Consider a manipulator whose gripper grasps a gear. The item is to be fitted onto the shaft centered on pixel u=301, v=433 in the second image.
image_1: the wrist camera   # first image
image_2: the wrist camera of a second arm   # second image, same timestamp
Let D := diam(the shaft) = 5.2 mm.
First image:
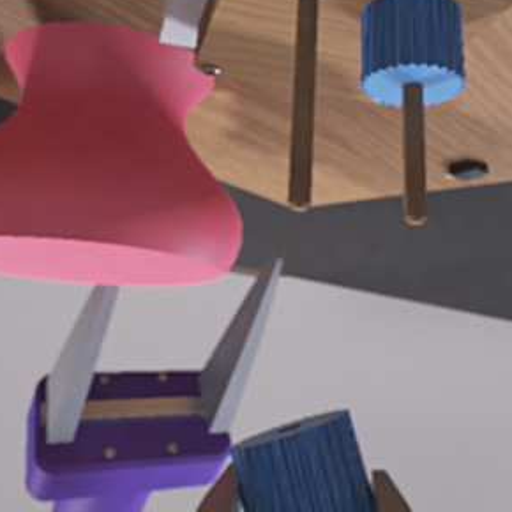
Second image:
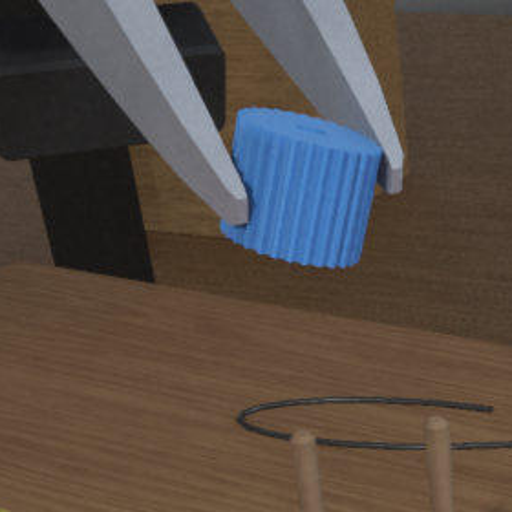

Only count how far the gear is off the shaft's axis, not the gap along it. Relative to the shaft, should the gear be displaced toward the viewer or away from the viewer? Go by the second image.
Away from the viewer

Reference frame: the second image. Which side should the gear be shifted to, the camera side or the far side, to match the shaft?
The far side, 10.7 mm.

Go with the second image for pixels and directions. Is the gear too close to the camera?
Yes.

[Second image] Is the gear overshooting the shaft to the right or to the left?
right

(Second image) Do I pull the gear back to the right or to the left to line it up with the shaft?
left

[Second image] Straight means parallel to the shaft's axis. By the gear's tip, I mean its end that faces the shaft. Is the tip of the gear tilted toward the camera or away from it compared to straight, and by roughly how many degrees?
Toward the camera, 3°

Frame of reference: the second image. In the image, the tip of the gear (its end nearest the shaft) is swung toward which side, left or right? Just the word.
left

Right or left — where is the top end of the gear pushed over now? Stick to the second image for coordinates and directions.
It is pushed over to the right.

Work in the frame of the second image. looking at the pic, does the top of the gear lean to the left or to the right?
right
